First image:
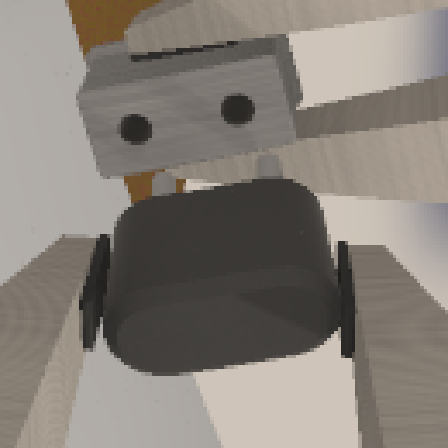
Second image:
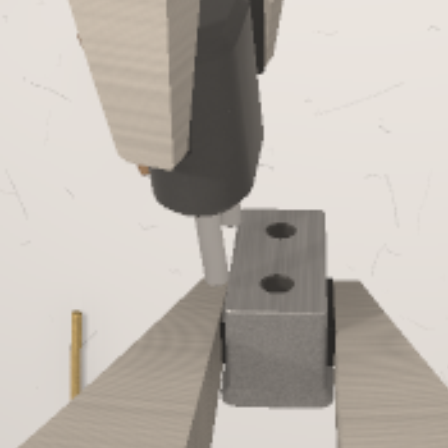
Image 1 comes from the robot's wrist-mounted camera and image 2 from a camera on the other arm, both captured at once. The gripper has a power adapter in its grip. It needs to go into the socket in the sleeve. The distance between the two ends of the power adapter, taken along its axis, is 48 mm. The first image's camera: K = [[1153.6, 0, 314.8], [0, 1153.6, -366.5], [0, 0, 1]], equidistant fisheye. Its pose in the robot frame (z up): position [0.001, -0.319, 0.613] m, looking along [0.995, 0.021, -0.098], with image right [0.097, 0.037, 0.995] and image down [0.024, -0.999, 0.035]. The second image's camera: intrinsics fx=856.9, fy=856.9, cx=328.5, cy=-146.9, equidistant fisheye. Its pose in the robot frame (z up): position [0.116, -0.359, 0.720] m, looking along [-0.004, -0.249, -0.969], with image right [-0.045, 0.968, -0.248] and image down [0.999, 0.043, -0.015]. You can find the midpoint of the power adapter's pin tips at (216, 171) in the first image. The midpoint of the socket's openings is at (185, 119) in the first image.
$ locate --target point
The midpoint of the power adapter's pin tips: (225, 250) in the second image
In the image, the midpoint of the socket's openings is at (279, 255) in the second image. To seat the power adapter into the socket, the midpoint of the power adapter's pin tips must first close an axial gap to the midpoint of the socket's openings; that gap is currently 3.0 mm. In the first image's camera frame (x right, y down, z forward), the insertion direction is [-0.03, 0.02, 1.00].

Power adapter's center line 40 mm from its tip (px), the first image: (221, 298)
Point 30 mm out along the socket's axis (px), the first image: (171, 192)
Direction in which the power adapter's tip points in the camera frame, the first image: [-0.10, -0.05, 0.99]
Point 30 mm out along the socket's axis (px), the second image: (277, 118)
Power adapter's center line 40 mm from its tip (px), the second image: (197, 60)
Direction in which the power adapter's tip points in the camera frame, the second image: [0.07, 0.98, 0.17]
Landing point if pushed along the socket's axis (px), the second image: (225, 263)
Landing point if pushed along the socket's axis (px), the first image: (216, 164)
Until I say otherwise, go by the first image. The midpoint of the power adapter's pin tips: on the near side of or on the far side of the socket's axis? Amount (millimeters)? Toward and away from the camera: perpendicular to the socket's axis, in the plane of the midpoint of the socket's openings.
Far side, 8.0 mm
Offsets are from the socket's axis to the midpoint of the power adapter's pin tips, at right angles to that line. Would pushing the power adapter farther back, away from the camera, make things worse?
Yes
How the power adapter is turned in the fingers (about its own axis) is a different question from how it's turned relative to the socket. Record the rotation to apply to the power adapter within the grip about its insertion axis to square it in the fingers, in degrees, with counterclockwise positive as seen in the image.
-12°
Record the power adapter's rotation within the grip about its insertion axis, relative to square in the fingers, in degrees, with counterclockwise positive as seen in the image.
+12°
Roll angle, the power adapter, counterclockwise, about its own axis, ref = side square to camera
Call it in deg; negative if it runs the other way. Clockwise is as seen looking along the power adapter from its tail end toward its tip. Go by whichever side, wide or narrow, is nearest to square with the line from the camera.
+10
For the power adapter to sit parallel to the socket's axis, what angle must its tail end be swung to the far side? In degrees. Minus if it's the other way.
-3
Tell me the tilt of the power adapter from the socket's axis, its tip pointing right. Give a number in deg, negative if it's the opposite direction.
-4
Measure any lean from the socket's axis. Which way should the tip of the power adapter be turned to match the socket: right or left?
Right
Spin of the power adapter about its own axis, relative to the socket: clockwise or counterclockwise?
Clockwise
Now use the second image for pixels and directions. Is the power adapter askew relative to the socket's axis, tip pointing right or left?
Right
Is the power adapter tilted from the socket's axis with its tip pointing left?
No
